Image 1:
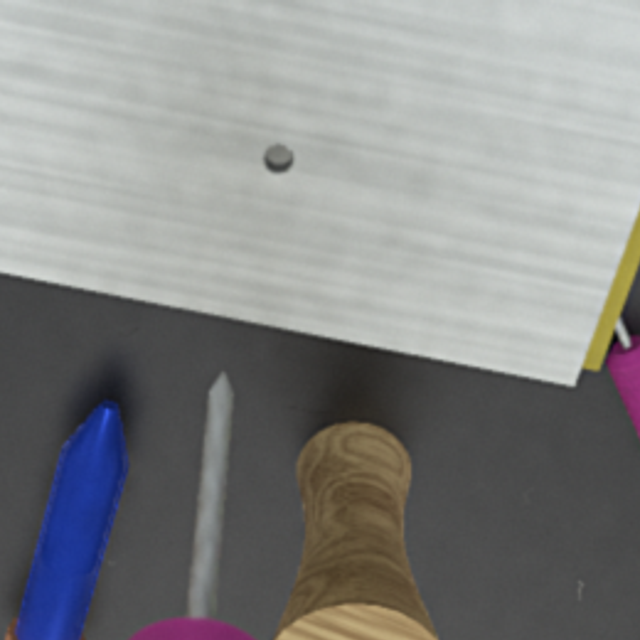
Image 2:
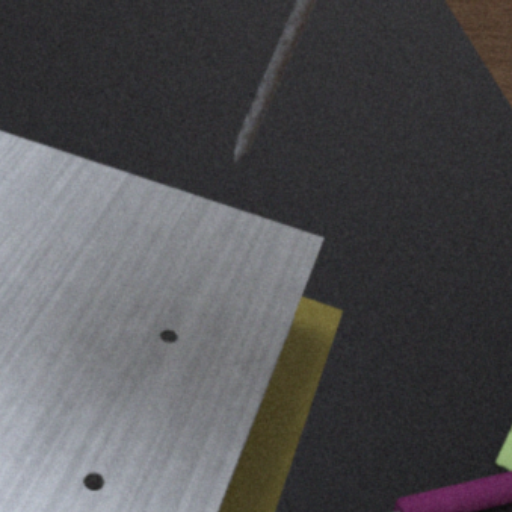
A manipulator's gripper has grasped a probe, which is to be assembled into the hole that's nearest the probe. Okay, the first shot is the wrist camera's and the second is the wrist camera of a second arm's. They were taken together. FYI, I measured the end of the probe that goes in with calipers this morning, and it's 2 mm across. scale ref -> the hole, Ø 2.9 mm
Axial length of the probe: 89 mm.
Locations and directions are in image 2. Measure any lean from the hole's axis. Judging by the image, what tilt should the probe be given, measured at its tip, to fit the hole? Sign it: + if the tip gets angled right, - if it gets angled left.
9°
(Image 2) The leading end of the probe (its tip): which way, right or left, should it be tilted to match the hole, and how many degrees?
Right, 9°
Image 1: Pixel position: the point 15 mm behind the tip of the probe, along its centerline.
(212, 491)
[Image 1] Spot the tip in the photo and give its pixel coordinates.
(223, 373)
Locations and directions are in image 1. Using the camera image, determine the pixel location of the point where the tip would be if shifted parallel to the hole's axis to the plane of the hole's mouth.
(247, 198)
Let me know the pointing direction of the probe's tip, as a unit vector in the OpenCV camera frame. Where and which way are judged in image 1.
[0.09, -0.69, 0.72]
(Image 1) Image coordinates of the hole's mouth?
(278, 159)
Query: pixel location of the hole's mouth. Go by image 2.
(168, 335)
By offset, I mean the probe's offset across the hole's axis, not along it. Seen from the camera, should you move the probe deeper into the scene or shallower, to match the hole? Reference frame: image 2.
Deeper
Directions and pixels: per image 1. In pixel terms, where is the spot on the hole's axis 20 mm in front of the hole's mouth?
(270, 236)
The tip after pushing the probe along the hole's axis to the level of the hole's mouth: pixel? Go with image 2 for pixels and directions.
(189, 354)
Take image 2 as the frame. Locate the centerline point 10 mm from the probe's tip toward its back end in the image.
(264, 96)
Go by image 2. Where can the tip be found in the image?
(235, 162)
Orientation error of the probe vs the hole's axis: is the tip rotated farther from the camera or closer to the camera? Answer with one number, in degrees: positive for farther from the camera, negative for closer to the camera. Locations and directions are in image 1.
-9
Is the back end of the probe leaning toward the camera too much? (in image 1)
No
